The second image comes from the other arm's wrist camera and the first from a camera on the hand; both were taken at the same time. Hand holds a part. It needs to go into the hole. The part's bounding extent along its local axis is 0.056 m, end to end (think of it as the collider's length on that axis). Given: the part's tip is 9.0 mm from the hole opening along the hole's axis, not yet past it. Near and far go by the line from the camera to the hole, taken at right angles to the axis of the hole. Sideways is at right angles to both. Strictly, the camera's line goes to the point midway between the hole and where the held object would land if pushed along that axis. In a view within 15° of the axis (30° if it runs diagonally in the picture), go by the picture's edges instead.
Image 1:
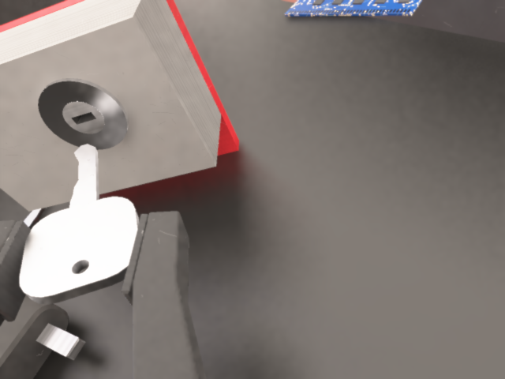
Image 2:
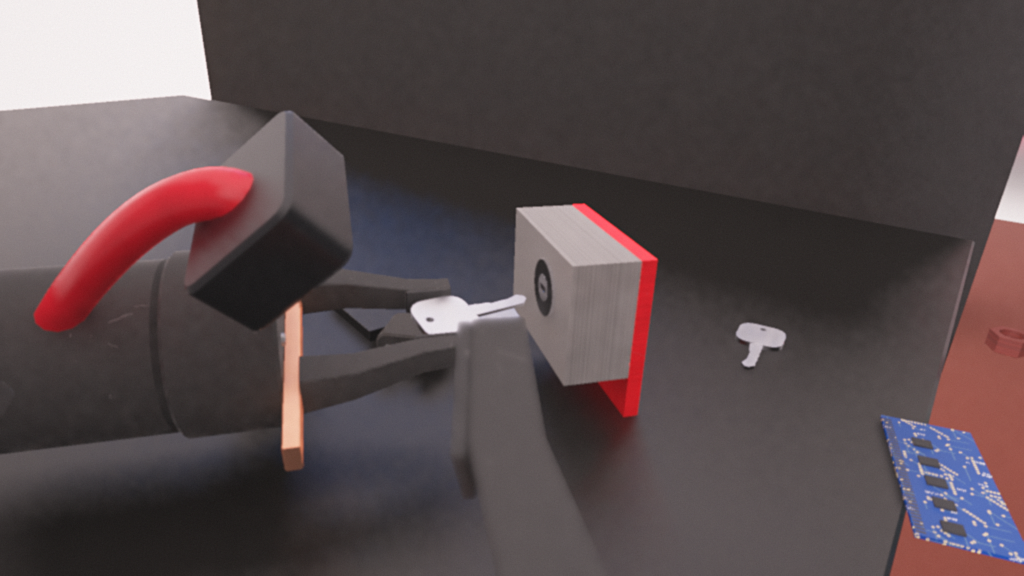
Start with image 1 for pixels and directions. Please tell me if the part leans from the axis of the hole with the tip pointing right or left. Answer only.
Left

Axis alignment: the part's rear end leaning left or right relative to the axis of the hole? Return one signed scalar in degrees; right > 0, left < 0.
11

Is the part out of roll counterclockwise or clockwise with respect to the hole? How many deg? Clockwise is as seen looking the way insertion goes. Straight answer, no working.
13° clockwise

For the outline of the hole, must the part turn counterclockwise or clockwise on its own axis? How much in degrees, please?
13° counterclockwise

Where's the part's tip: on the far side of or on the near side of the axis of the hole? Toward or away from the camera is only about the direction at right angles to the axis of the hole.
Far side

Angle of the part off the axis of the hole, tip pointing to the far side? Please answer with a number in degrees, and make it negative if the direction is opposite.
16

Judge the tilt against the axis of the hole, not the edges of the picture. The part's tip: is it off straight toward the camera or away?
Away, by 16°.
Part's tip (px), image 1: (85, 147)
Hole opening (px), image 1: (83, 118)
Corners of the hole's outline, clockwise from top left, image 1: (71, 117), (91, 111), (96, 118), (76, 124)
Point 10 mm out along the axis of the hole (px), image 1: (74, 138)
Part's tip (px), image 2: (524, 298)
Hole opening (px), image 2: (542, 287)
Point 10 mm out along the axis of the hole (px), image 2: (522, 289)
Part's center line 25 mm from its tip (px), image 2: (479, 310)
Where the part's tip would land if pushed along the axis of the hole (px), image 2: (542, 297)
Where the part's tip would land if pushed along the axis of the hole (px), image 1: (93, 129)

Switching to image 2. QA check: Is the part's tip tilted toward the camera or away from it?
The tip is tilted 18° away from the camera.

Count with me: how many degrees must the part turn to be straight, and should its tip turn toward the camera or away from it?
18 degrees, toward the camera.

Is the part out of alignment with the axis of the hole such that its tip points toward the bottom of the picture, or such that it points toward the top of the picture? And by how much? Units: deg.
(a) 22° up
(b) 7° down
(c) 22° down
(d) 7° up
d

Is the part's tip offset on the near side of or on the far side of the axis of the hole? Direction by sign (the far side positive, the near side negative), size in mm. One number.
2

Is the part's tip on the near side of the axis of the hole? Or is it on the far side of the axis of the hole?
Far side
